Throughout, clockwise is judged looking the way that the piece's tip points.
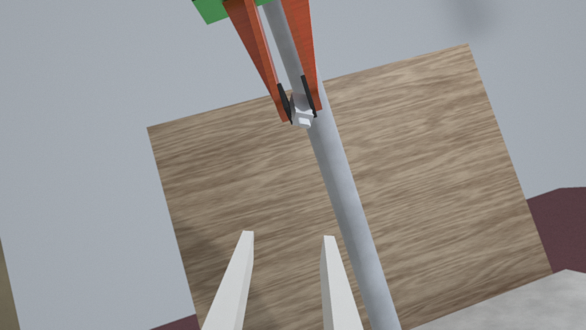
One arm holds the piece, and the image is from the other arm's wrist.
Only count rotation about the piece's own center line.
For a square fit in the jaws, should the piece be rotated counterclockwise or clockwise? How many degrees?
clockwise, 31°
